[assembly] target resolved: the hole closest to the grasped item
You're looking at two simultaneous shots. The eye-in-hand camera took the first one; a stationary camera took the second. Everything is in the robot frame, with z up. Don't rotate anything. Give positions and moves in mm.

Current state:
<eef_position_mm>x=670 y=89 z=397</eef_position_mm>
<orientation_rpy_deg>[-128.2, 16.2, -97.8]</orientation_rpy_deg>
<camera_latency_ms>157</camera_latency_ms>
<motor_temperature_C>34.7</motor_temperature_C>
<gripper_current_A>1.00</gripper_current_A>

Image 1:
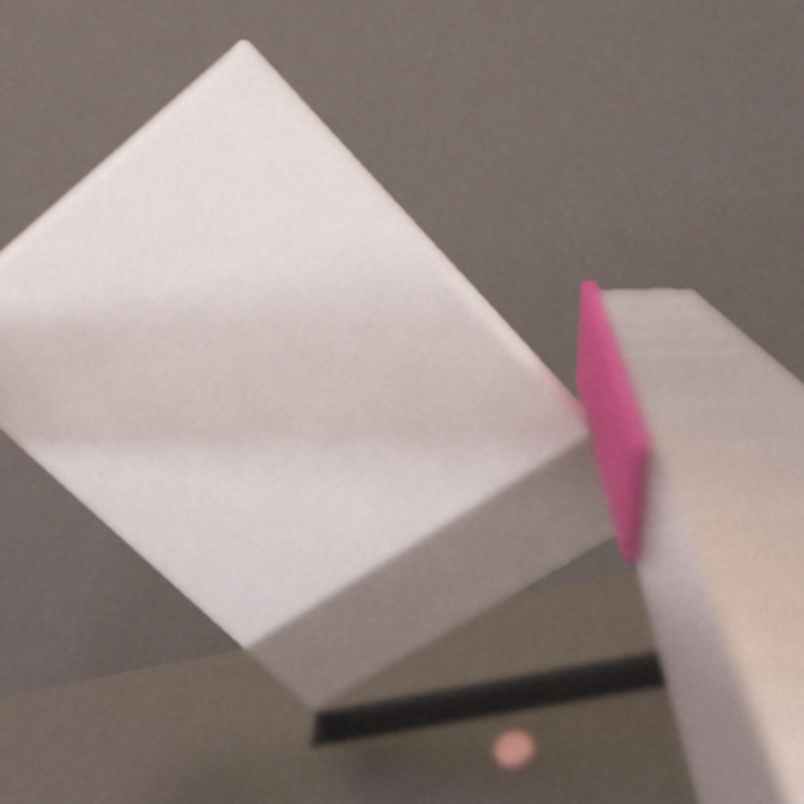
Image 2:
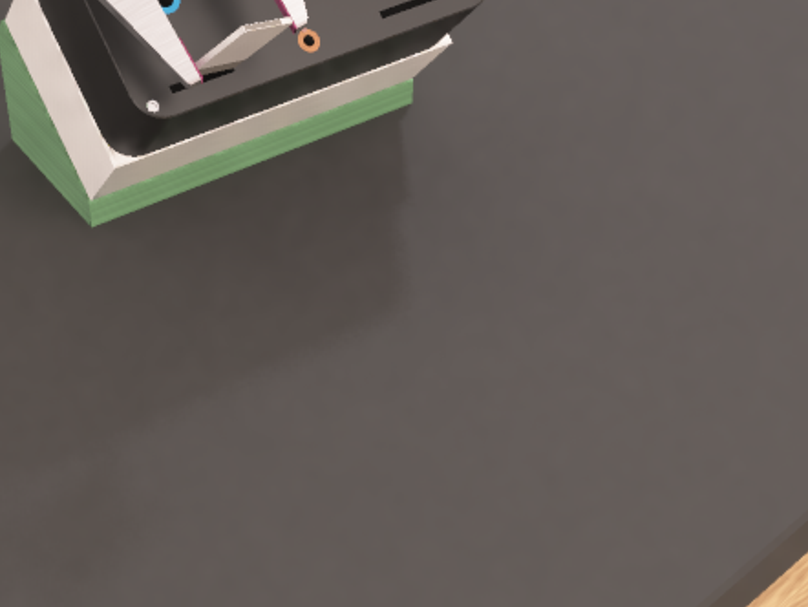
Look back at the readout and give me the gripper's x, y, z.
x=670 y=89 z=397
